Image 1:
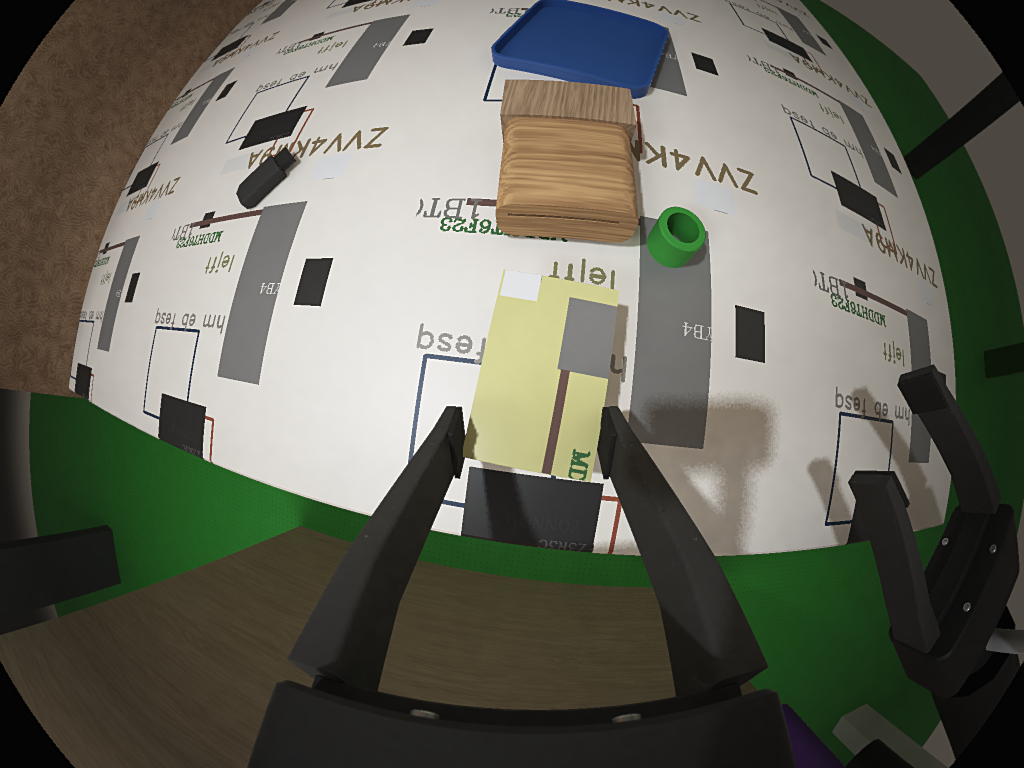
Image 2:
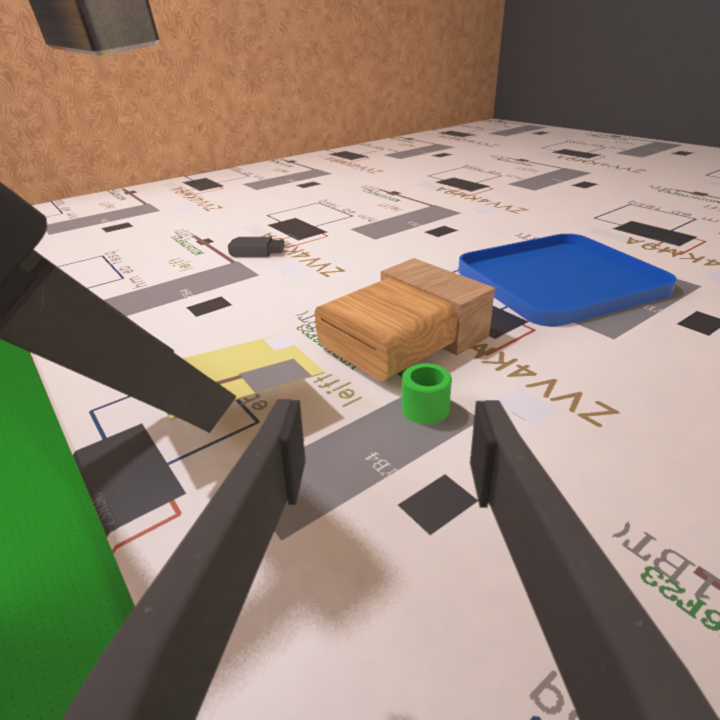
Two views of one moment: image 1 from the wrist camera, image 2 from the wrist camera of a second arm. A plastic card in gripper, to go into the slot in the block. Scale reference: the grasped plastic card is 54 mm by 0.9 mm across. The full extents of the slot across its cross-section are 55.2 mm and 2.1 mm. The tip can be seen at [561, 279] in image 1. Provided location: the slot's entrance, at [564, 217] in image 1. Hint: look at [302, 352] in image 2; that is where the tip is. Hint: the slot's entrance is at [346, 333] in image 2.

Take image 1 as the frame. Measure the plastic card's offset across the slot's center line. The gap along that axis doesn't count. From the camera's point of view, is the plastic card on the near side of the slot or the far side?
The near side.
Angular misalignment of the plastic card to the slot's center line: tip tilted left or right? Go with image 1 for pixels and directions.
right
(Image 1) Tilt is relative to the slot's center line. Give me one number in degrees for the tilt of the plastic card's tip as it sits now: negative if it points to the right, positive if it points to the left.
-7°
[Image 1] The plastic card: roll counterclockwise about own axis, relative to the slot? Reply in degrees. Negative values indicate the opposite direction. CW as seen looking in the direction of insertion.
0
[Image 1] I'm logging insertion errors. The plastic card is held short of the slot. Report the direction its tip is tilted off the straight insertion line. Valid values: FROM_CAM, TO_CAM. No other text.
FROM_CAM
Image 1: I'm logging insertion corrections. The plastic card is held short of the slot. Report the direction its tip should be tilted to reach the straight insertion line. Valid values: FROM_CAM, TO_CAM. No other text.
TO_CAM
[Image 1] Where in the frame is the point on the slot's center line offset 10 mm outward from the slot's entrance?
[563, 234]
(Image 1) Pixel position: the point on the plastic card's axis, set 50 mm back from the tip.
[542, 384]
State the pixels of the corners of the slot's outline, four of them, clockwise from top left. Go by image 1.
[508, 213], [618, 222], [618, 224], [509, 216]
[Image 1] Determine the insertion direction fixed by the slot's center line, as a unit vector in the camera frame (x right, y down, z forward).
[0.07, -0.99, 0.10]
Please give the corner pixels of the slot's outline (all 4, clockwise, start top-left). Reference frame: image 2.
[320, 317], [375, 348], [375, 351], [320, 320]
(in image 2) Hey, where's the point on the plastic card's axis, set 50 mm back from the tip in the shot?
[221, 374]
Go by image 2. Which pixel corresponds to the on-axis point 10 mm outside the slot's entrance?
[334, 339]
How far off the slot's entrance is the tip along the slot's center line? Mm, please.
34.2 mm
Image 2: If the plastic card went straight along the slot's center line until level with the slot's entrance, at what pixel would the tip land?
[346, 332]
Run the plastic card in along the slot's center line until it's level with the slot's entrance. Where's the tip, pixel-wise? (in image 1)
[563, 216]
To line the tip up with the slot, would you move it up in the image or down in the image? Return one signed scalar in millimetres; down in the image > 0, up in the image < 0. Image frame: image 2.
1.3
